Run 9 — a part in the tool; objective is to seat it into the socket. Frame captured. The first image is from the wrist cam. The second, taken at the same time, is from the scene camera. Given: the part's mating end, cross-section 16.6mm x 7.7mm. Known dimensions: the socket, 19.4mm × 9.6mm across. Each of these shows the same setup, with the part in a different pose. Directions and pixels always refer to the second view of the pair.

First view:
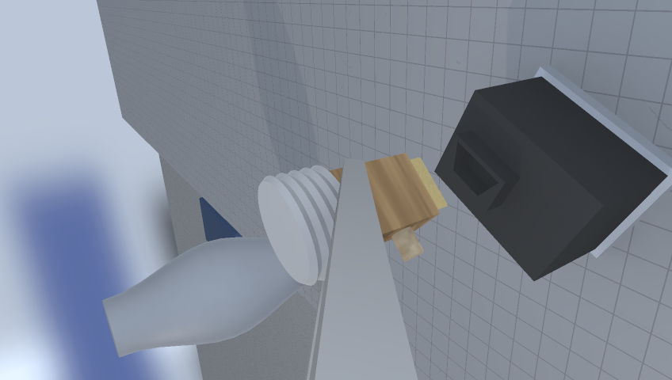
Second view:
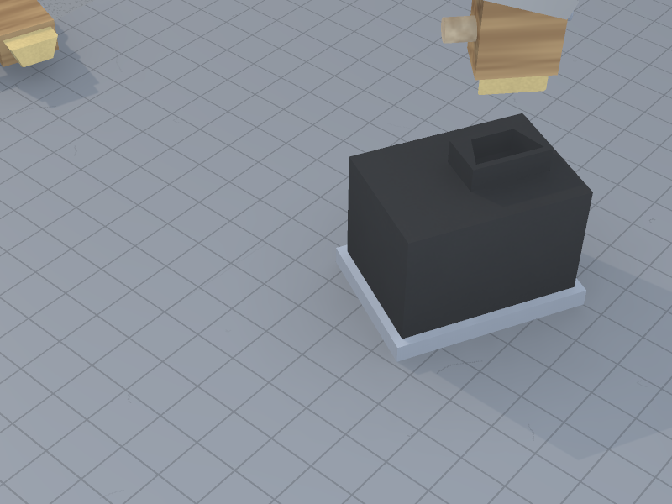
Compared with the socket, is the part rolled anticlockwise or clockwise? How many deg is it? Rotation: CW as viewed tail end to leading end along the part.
17.5° clockwise
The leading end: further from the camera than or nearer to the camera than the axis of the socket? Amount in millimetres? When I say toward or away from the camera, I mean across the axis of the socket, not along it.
0.3 mm nearer
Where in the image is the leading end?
(508, 82)

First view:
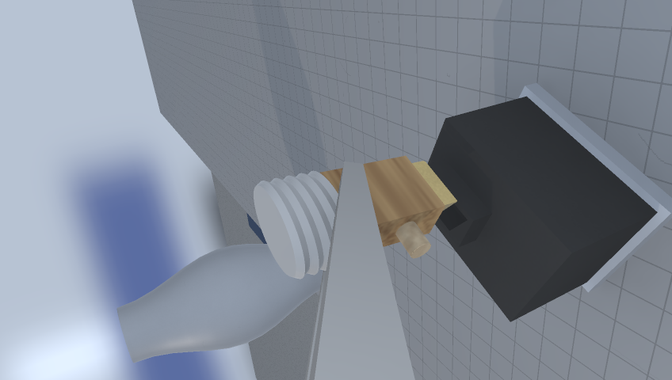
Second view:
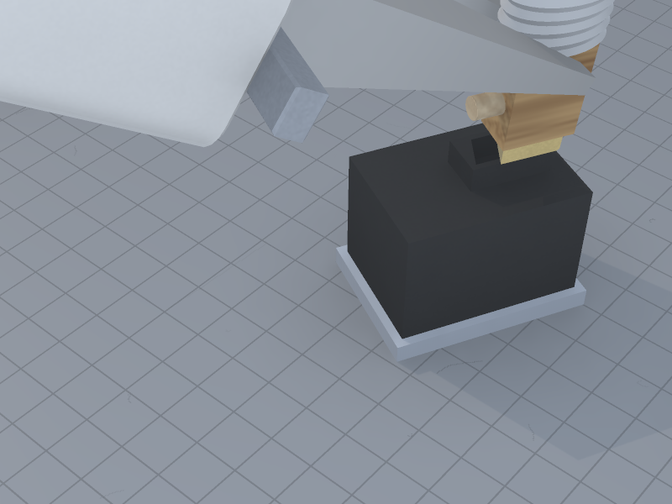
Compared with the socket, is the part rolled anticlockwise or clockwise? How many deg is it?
0.0°
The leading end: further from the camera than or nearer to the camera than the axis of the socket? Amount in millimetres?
4.0 mm nearer
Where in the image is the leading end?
(522, 147)
